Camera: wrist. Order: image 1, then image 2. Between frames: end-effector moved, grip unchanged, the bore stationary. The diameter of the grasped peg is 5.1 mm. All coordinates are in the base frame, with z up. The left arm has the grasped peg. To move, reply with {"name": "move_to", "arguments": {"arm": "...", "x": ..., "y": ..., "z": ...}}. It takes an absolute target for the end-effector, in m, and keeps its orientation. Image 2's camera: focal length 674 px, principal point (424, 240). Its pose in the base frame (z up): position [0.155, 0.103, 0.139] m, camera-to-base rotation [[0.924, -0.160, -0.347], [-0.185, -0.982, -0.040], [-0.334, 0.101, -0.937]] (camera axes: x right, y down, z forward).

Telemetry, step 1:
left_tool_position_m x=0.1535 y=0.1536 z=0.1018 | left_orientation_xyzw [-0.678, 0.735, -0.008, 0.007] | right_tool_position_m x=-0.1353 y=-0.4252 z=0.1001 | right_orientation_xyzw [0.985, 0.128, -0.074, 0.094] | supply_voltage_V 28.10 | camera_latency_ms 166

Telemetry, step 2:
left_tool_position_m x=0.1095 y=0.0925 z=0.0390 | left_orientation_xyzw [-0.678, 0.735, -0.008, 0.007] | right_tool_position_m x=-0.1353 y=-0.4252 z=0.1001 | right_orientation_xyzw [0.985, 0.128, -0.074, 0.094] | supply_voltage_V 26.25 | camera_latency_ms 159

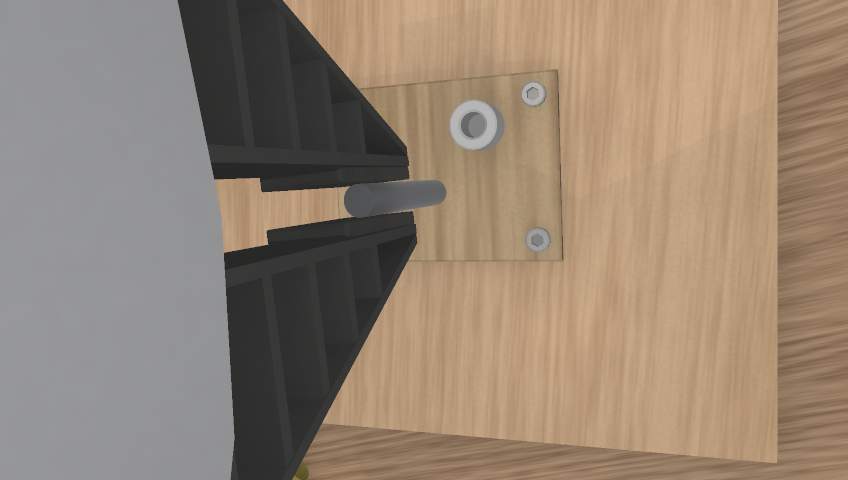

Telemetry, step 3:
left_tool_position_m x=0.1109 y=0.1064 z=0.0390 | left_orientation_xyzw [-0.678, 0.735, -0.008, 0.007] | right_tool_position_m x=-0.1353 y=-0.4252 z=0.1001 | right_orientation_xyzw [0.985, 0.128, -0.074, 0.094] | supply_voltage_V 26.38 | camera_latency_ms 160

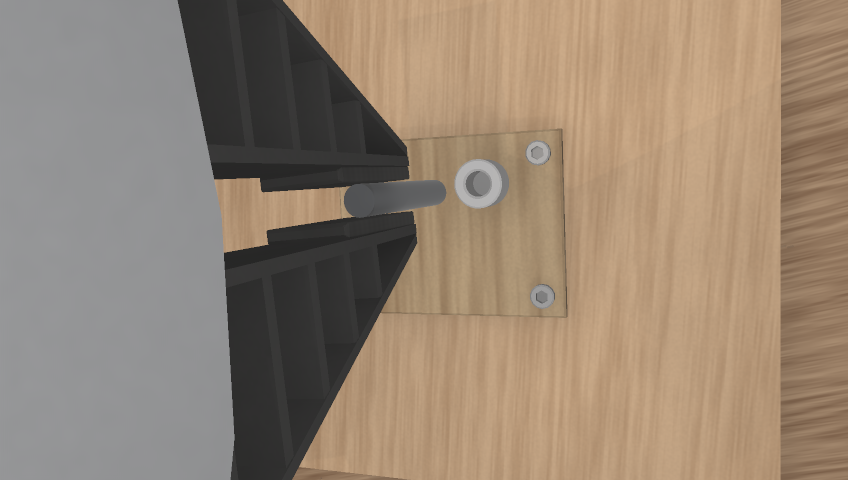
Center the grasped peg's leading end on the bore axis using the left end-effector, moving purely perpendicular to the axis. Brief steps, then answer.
Now at x=0.1109 y=0.1064 z=0.0390
Move by x=0.0011 y=0.0008 z=0.0000
x: 0.1109 + 0.0011 = 0.1120
y: 0.1064 + 0.0008 = 0.1072
z: 0.0390 + 0.0000 = 0.0390
So: {"name": "move_to", "arguments": {"arm": "left", "x": 0.1120, "y": 0.1072, "z": 0.0390}}

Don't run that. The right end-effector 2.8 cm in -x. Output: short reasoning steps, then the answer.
Now at x=-0.1353 y=-0.4252 z=0.1001
Move by x=-0.0280 y=0.0000 z=0.0000
x: -0.1353 - 0.0280 = -0.1633
y: -0.4252 + 0.0000 = -0.4252
z: 0.1001 + 0.0000 = 0.1001
So: {"name": "move_to", "arguments": {"arm": "right", "x": -0.1633, "y": -0.4252, "z": 0.1001}}
